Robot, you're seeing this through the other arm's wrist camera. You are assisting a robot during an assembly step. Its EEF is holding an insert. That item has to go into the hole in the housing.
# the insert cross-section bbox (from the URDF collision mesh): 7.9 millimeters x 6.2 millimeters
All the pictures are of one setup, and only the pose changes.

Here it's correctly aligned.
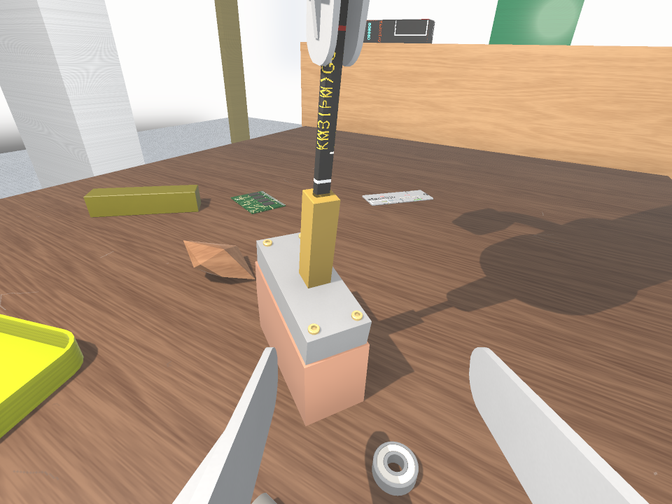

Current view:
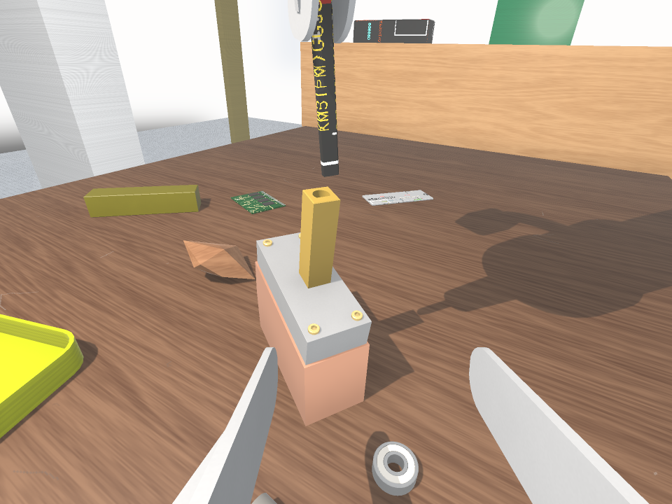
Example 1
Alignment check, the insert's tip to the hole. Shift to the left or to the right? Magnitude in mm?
3.3 mm left

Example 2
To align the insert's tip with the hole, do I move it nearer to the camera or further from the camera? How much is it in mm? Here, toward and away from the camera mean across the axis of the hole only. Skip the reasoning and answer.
3.5 mm nearer

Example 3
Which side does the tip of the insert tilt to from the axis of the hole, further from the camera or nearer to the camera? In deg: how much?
4.9° further

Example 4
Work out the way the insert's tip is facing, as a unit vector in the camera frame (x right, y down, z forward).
[0.04, 0.74, 0.67]

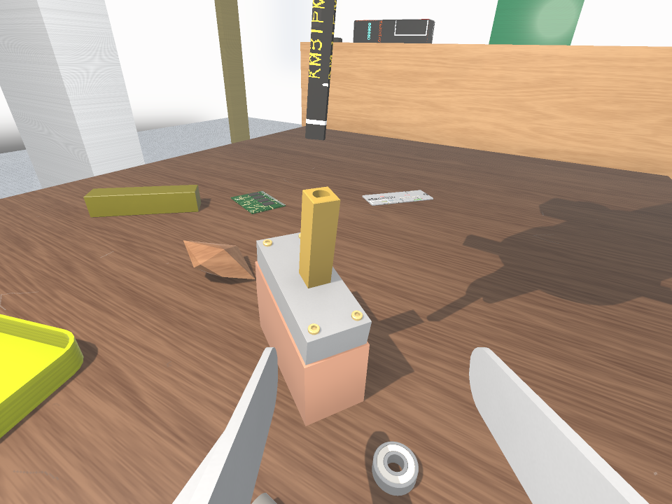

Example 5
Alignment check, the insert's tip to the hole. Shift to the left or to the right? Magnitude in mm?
4.3 mm right

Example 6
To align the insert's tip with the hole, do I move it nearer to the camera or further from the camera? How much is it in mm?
8.9 mm further

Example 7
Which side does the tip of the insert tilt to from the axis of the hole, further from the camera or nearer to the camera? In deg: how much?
8.8° nearer

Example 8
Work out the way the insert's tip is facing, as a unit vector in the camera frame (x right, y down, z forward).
[-0.10, 0.87, 0.48]
